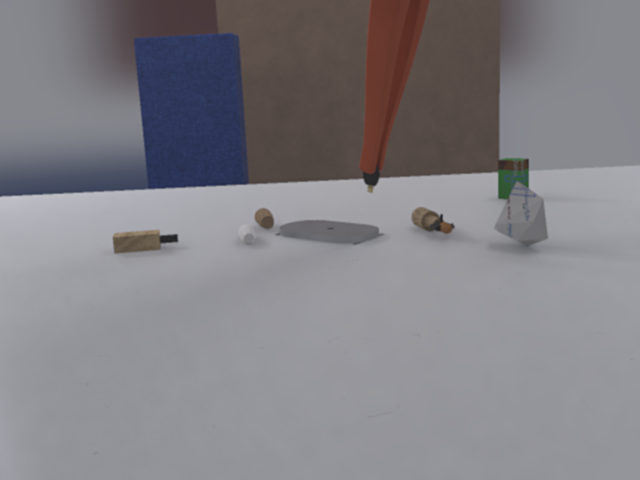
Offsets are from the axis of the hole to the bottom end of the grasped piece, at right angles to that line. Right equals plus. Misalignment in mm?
28 mm
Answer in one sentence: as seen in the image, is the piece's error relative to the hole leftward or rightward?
Its error is rightward.
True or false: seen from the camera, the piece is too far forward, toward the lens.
True
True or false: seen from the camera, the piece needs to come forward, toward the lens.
False
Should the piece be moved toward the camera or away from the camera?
away from the camera
